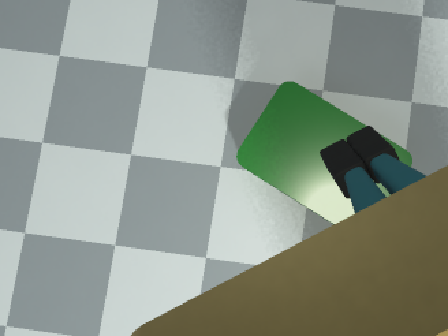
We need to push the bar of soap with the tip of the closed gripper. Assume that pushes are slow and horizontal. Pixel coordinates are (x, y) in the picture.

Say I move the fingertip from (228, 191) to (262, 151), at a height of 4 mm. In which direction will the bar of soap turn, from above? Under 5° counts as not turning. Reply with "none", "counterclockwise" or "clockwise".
clockwise
